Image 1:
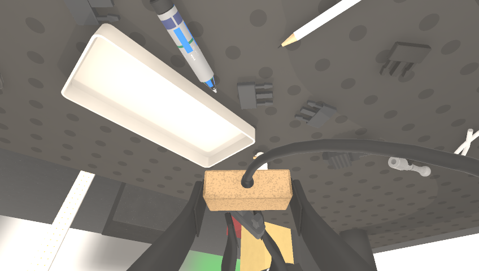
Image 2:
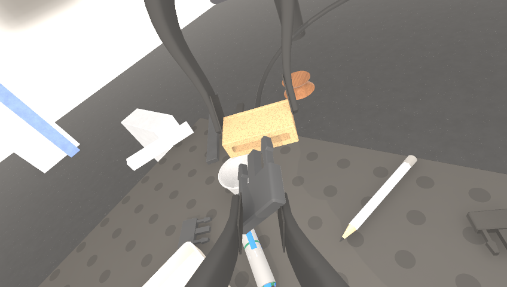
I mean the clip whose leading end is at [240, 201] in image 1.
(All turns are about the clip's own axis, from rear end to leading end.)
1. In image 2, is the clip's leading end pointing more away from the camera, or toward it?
away
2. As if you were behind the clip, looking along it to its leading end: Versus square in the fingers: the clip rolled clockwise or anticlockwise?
clockwise
